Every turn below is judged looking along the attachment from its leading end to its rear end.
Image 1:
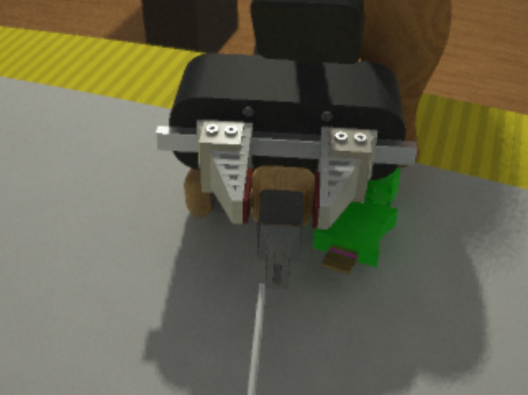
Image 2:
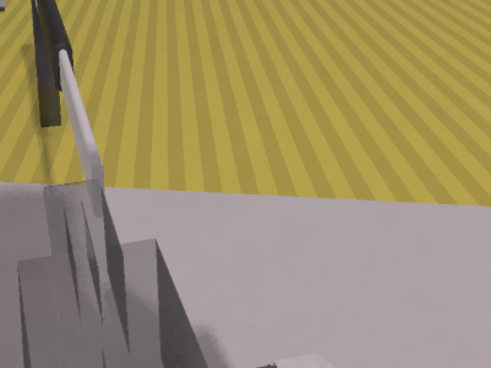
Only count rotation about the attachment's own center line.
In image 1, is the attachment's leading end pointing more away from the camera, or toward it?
toward
